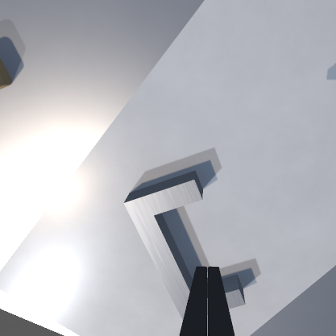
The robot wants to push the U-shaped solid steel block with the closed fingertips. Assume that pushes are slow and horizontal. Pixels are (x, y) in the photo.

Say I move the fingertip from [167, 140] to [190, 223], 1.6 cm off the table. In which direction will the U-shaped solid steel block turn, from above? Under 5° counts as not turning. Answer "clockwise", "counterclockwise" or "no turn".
clockwise

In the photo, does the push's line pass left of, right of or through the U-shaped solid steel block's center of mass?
Right of it

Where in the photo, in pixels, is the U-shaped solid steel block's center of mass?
[179, 253]

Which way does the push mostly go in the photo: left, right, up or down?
down
